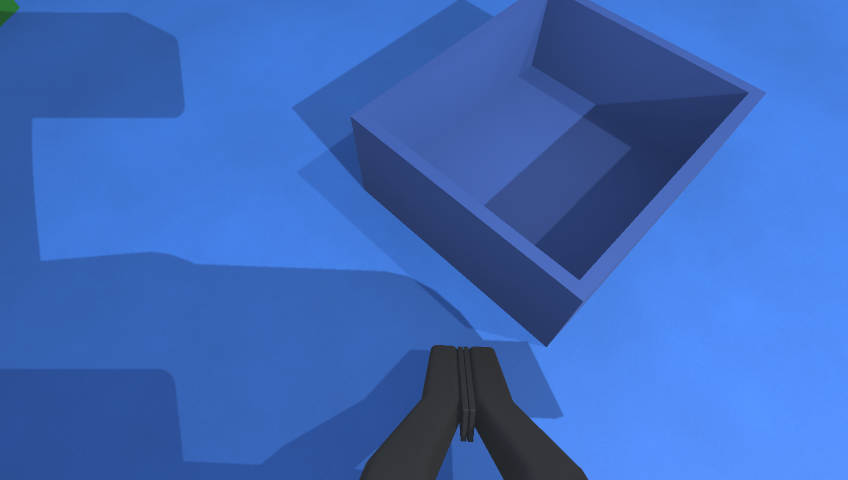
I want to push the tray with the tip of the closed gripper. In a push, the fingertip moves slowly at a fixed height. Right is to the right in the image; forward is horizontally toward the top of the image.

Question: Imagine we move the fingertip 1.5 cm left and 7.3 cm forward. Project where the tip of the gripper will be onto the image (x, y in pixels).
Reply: (413, 166)

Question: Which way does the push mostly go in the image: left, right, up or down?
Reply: up

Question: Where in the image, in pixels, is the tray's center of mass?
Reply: (544, 154)

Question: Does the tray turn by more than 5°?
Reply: Yes.

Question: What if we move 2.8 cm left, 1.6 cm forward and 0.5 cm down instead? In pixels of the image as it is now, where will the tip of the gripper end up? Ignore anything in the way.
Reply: (371, 314)

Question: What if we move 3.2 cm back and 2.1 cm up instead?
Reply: (474, 475)
